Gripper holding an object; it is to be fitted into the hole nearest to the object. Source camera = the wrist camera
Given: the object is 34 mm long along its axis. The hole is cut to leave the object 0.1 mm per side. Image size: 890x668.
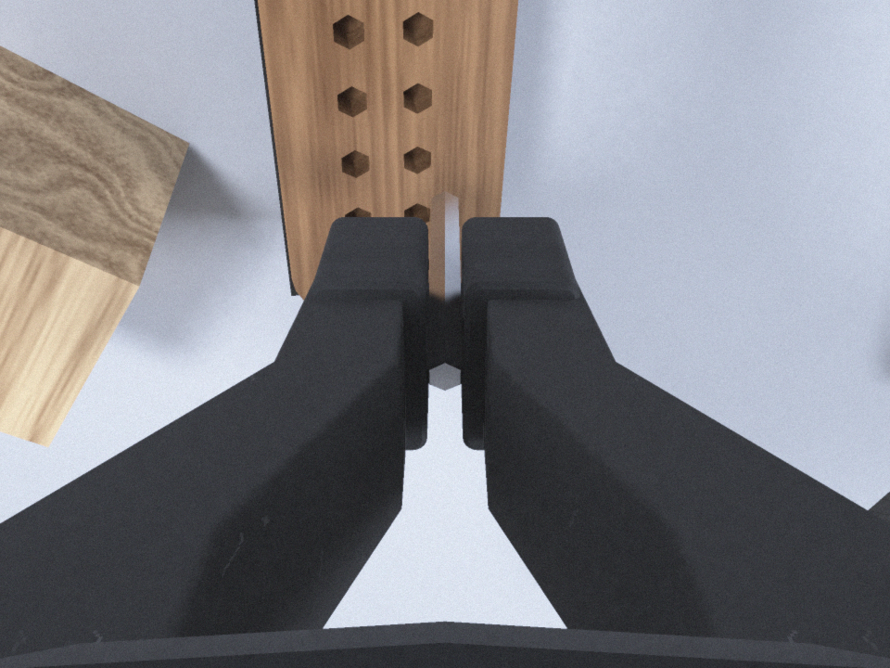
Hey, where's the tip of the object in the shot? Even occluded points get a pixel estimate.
x=445, y=203

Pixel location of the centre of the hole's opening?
x=417, y=160

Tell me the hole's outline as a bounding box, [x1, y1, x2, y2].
[403, 147, 431, 173]

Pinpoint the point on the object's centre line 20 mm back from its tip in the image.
x=445, y=292

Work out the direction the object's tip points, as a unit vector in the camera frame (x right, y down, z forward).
[0.00, -0.60, 0.80]

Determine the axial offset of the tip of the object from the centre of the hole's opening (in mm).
9

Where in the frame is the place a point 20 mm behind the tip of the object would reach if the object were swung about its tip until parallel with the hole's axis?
x=475, y=304

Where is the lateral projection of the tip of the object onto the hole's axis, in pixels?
x=428, y=198

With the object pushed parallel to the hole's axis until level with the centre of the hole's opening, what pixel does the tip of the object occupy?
x=433, y=165

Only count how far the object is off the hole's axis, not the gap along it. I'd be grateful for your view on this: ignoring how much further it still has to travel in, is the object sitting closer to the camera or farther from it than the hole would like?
farther

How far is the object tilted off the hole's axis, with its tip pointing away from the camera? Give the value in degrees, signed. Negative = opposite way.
8

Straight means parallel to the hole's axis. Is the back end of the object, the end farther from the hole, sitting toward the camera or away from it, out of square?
Toward the camera

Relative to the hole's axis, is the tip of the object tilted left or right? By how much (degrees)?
8° right

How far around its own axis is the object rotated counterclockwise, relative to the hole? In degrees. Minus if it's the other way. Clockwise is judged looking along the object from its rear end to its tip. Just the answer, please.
1
